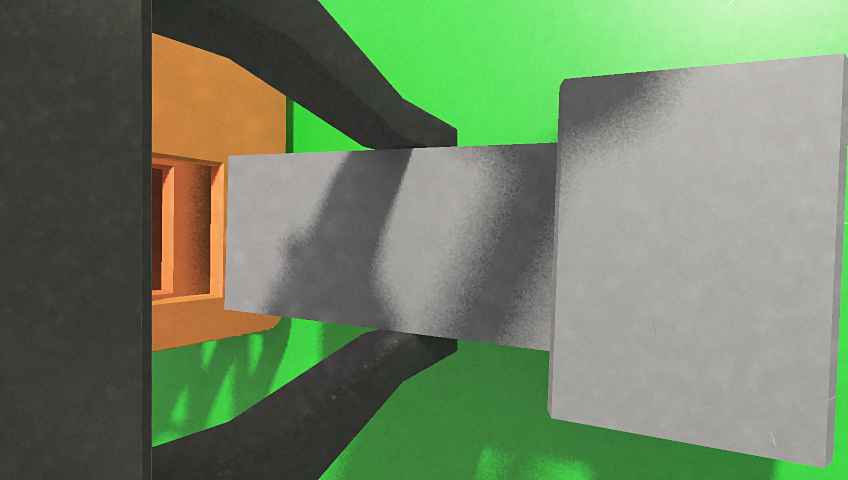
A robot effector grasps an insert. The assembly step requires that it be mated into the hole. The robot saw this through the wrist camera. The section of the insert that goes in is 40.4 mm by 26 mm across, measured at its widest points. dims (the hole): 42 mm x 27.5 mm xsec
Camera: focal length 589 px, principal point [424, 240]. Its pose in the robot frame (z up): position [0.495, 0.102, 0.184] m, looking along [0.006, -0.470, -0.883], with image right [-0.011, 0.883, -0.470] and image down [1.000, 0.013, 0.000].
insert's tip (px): [261, 233]
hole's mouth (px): [185, 229]
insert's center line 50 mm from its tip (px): [416, 239]
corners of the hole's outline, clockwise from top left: [146, 154], [221, 165], [220, 294], [145, 302]
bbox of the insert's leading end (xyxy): [224, 155, 294, 309]
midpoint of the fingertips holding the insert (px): [437, 240]
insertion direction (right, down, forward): [-0.88, -0.01, 0.47]
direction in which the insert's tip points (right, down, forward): [-0.88, -0.04, 0.47]
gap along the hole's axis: 30 mm
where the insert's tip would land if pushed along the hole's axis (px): [188, 232]
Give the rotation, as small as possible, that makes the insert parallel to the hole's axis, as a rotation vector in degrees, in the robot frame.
[0, 0, 1]
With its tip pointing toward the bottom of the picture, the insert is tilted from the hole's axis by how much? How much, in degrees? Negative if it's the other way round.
-1
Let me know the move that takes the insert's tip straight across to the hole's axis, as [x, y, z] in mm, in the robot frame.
[-0.9, 0.0, 1.0]
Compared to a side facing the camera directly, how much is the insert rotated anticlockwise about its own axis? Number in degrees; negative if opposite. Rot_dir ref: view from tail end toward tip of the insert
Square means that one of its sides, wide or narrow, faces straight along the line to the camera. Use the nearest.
1
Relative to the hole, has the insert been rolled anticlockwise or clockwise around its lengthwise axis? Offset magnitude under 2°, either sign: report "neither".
neither
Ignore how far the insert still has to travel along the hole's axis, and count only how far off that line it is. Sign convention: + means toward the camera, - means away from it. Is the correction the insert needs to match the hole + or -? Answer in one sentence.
The correction is +.
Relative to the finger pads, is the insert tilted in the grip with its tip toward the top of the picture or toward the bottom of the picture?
up
